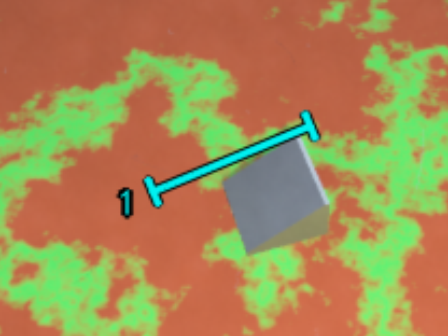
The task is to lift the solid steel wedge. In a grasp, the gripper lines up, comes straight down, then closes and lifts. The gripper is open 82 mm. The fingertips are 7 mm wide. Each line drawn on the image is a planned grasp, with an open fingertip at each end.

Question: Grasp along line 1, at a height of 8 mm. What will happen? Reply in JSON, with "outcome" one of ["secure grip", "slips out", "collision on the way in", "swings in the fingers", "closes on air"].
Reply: {"outcome": "closes on air"}
